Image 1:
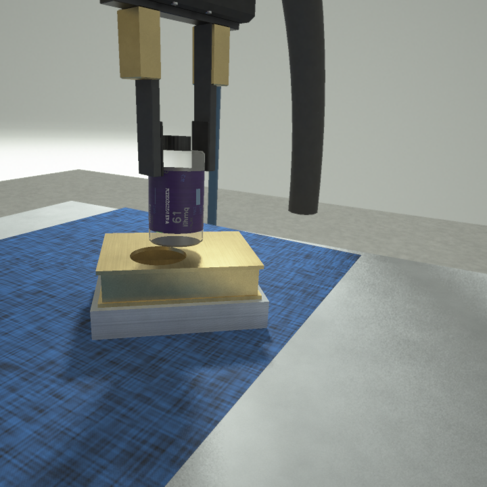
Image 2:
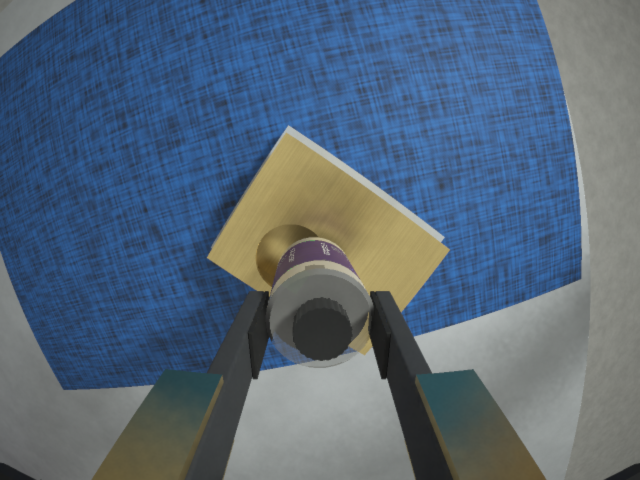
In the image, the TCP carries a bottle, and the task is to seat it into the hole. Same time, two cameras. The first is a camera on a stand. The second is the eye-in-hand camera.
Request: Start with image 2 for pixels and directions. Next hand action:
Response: Tilt the bottle's tail end 3° to the left and 4° away from the viewer, pivoting on its leading end. Shift the bottle 16.3 mm to the left and 2.9 mm toward the viewer. Then slide it straight in.
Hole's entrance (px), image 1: [158, 255]
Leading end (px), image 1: [176, 241]
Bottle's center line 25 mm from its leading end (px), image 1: [176, 214]
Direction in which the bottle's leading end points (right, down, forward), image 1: [-0.04, 0.97, 0.23]
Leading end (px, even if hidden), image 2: [313, 272]
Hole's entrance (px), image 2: [291, 259]
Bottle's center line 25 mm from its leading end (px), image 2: [315, 284]
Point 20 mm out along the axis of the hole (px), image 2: [288, 269]
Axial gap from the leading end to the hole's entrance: 11.4 mm
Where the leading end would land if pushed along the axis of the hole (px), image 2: [314, 267]
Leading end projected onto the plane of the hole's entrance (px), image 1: [176, 253]
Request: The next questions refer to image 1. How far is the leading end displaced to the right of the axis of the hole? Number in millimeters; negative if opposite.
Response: 15.7
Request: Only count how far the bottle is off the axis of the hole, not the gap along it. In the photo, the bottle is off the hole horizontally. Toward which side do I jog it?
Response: The left side
